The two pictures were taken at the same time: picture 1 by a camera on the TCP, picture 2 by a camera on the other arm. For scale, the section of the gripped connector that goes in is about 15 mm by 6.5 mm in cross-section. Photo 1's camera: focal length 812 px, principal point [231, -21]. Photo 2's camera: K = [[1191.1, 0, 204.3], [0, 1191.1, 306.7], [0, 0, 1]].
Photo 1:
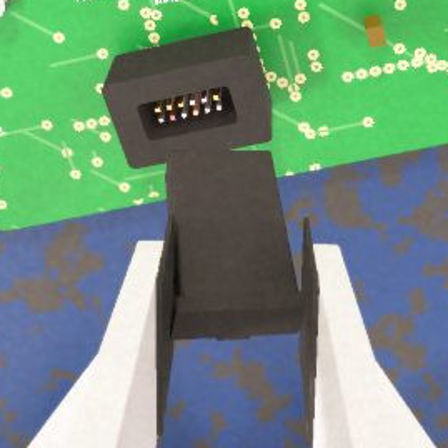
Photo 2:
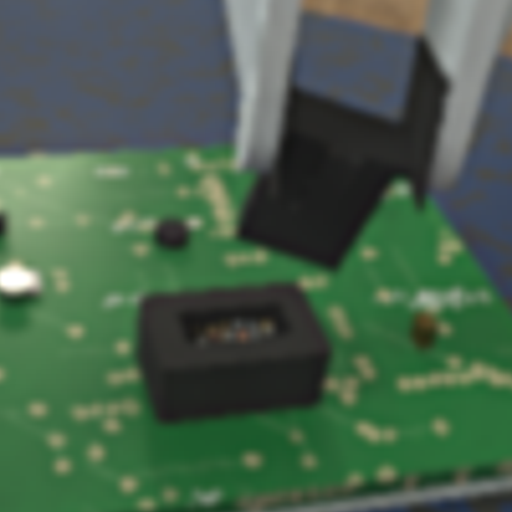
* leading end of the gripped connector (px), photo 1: [217, 162]
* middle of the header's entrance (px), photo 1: [187, 114]
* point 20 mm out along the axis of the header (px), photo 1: [174, 189]
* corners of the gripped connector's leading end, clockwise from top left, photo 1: [168, 149], [271, 148], [263, 175], [164, 177]
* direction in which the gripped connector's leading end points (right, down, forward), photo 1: [-0.12, -0.66, 0.74]
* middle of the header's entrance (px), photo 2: [234, 322]
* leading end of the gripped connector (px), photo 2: [288, 239]
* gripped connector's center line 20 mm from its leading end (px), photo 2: [339, 148]
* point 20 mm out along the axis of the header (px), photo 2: [251, 205]
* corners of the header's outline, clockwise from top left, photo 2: [175, 311], [279, 302], [294, 333], [187, 343]
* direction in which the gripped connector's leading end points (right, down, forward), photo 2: [-0.25, 0.50, 0.83]
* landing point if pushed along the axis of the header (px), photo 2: [275, 322]
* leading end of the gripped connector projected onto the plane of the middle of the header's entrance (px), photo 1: [222, 110]
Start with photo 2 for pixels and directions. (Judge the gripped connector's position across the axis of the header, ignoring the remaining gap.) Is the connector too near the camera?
No
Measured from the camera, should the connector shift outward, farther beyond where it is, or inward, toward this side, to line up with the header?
Inward
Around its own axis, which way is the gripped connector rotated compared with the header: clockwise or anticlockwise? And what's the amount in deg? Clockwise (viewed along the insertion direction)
clockwise, 23.1 degrees
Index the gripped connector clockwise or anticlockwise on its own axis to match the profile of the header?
anticlockwise
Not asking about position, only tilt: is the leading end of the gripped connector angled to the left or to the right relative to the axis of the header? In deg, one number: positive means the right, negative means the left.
-11.8
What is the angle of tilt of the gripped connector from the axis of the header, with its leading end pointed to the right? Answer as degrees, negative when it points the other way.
-11.8
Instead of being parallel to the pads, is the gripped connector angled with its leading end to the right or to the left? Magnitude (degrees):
left, 8.4 degrees
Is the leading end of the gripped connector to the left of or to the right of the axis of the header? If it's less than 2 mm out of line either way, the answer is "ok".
right
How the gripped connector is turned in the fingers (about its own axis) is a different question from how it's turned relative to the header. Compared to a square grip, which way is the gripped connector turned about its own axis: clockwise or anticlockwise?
clockwise
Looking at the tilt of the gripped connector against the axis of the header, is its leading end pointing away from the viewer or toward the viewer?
away
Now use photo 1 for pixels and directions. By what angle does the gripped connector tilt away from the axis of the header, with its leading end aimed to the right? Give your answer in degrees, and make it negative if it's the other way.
-12.0
